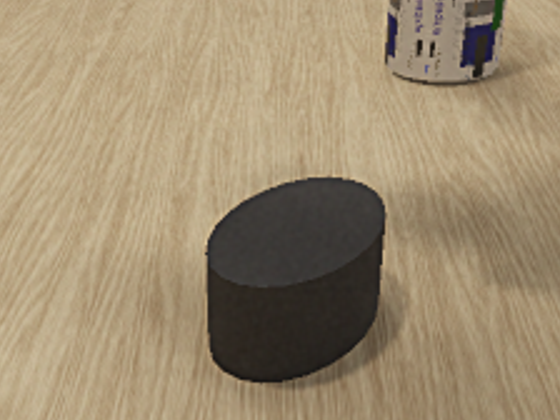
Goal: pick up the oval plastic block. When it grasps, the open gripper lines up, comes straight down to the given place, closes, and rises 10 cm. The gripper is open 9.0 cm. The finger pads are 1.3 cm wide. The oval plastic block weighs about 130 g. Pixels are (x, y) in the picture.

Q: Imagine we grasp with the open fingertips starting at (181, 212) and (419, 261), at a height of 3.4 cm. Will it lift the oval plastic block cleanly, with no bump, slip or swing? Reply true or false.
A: true
